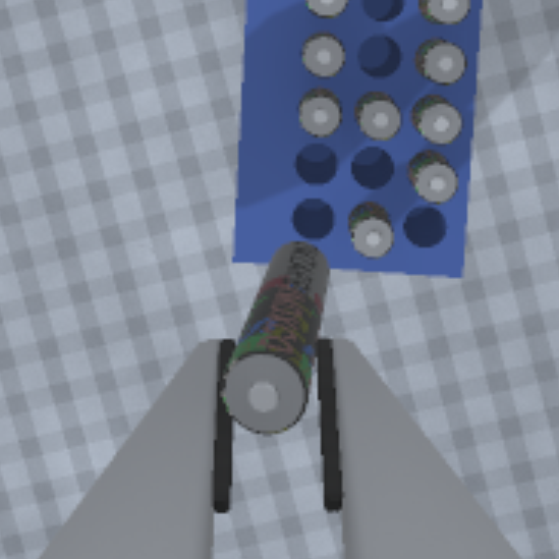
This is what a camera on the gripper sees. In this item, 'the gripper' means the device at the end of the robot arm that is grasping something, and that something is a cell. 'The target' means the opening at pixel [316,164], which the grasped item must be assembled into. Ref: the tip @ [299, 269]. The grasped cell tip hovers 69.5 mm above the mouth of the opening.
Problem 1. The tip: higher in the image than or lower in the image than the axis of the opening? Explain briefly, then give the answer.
Tip at [299, 269], opening at [316, 164]
Gap along the axis ≈ 69.5 mm
Pushed straight in, it lands at [303, 180]
Its miss has a component of 16.8 px down in the image
Scale that way ≈ 3.79 px/mm
Offset = 16.8 / 3.79 = 4.4 mm
Final answer: lower
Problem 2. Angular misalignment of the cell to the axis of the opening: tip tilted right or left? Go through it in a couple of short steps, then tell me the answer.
Tip at [299, 269]
30 mm back along its center line: [278, 343]
If it were straight, that would be at [296, 343]
The difference has a component of 17.9 px left
At about 7.34 px/mm, that's 17.9 / 7.34 = 2.4 mm
Its tail end leans asin(2.4 / 30) = 5° that way, so its tip points right
Final answer: right
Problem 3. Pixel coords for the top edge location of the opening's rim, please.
[316, 143]
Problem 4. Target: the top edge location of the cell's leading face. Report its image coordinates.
[299, 241]
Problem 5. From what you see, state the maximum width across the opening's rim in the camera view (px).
43 px
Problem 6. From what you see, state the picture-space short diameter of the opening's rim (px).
42 px
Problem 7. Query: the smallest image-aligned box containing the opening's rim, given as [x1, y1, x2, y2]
[295, 143, 338, 185]
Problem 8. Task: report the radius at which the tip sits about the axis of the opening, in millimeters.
5.6 mm
